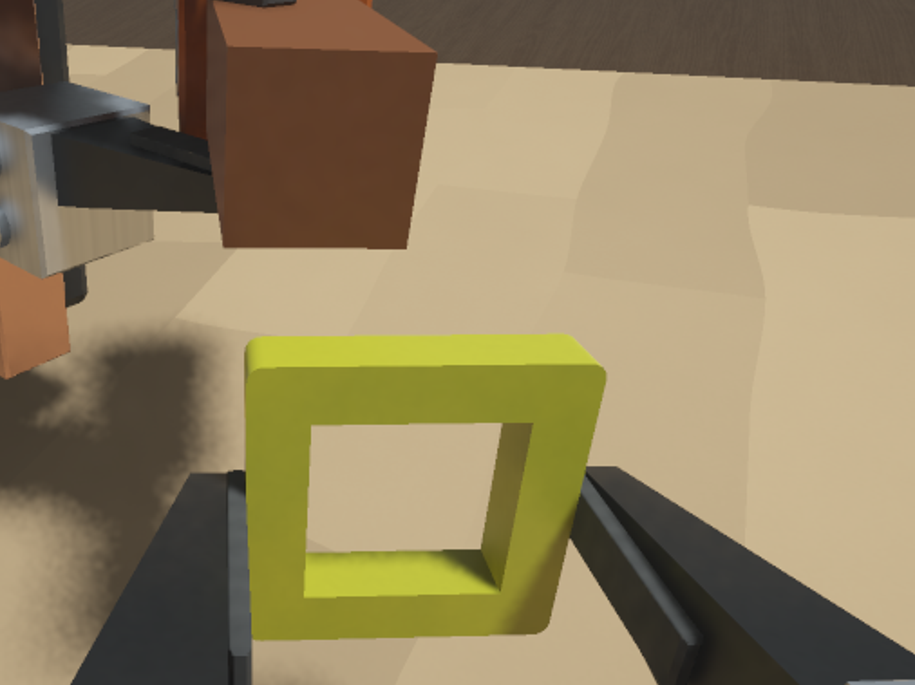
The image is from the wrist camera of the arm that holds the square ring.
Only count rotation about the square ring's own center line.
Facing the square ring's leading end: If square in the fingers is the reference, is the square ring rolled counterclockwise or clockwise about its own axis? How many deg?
0.0°
